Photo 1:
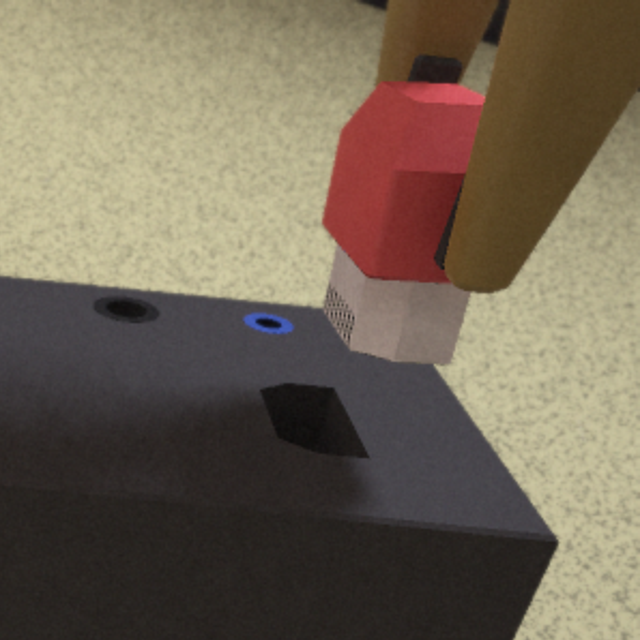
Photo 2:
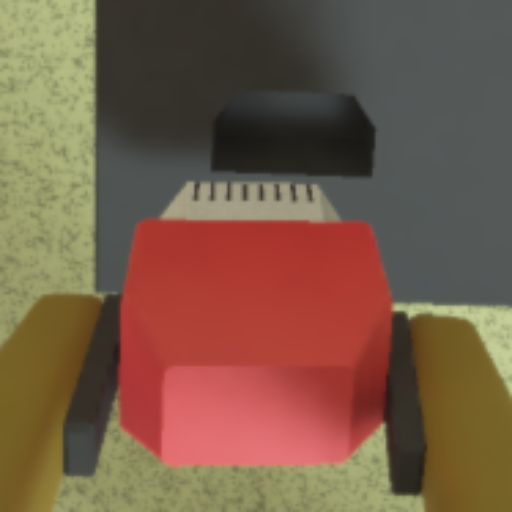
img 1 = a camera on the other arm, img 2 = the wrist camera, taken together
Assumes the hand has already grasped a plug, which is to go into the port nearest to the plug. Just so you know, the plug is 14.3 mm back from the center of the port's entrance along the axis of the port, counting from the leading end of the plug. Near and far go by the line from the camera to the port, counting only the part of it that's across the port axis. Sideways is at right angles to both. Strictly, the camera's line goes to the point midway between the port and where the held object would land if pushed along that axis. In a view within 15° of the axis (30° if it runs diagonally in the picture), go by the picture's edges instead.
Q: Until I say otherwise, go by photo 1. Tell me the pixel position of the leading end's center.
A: x=379, y=332
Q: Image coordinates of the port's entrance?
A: x=309, y=416
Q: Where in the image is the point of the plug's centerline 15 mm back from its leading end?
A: x=410, y=207
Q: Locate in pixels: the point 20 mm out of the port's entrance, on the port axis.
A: x=352, y=270
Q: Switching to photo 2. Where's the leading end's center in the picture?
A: x=250, y=227
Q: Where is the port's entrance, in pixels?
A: x=293, y=134
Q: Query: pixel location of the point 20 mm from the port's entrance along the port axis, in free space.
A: x=296, y=229
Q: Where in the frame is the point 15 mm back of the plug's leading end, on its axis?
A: x=254, y=316
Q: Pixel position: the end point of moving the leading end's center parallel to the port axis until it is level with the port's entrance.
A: x=254, y=160
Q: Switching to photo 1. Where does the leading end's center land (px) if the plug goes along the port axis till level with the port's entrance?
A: x=346, y=436
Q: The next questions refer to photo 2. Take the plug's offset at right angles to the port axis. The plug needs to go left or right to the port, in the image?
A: Right
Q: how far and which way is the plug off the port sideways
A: 4.7 mm left
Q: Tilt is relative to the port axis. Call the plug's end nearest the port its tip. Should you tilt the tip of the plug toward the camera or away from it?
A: toward
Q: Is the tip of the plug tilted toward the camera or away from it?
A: away
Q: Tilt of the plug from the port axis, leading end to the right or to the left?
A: Left
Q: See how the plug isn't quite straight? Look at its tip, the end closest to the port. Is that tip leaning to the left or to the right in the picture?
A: Left
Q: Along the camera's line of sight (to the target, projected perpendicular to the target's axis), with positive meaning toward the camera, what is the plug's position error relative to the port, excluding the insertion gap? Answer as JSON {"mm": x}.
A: {"mm": -3.5}
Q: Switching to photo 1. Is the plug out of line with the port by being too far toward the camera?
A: Yes
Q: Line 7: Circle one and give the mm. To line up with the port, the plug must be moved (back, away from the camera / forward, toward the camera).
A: Back, away from the camera, 3.1 mm
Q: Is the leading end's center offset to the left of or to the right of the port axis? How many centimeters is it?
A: Right, 0.50 cm
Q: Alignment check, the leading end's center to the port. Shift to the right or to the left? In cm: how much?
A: Left, 0.50 cm
